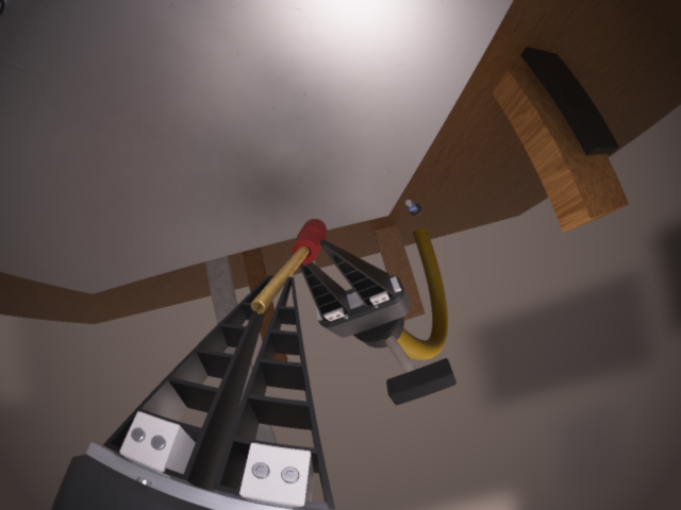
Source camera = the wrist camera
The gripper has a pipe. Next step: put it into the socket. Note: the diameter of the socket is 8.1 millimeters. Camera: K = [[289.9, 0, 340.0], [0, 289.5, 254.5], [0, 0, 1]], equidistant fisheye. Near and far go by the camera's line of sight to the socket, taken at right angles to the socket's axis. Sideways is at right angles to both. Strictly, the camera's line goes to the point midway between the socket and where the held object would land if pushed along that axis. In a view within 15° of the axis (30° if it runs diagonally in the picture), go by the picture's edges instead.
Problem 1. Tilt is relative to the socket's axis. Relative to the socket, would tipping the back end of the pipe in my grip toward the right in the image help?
Yes
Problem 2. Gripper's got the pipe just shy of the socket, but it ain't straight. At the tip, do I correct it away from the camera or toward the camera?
Away
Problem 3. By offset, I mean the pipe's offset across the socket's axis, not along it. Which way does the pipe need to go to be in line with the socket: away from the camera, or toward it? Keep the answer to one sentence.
It needs to go away from the camera.
